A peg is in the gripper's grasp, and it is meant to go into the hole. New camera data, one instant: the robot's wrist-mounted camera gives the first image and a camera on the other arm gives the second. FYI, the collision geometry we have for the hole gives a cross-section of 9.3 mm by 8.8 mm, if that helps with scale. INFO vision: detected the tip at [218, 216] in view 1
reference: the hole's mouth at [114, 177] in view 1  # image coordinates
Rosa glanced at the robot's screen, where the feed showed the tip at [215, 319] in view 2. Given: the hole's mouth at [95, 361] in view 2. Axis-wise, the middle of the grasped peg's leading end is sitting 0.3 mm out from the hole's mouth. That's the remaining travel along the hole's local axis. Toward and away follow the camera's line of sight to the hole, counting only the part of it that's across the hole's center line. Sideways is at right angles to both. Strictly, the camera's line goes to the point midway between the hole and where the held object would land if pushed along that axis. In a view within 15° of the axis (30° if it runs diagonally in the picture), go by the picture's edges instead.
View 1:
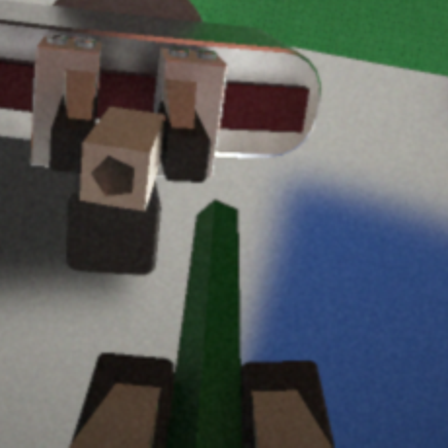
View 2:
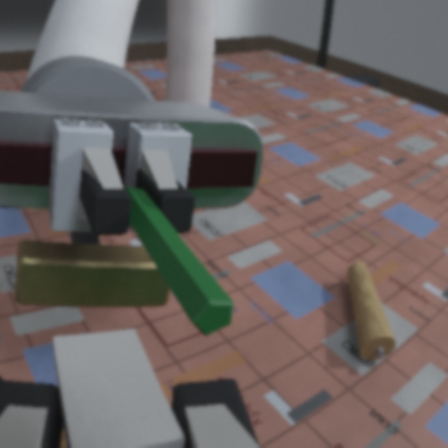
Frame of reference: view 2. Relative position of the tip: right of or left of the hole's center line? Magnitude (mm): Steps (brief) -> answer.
Tip at [215, 319], hole at [95, 361]
Gap along the axis ≈ 0.3 mm
Pushed straight in, it lands at [216, 319]
Its miss has a component of 128.0 px right
Scale that way ≈ 5.79 px/mm
Offset = 128.0 / 5.79 = 22.1 mm
=> 22.1 mm right

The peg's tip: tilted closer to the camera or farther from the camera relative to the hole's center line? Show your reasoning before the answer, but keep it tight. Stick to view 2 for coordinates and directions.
Tip at [215, 319]
50 mm back along its center line: [141, 215]
If it were straight, that would be at [143, 219]
The difference has a component of 5.3 px closer to the camera
At about 3.24 px/mm, that's 5.3 / 3.24 = 1.6 mm
Its back end leans asin(1.6 / 50) = 2° that way, so its tip points farther from the camera
=> farther

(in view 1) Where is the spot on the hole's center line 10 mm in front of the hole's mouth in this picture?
[103, 198]

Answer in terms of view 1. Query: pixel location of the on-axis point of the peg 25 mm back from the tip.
[214, 289]

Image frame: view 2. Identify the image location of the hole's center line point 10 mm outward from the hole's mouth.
[86, 330]

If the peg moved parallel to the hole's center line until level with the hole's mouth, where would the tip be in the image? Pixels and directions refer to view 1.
[218, 215]
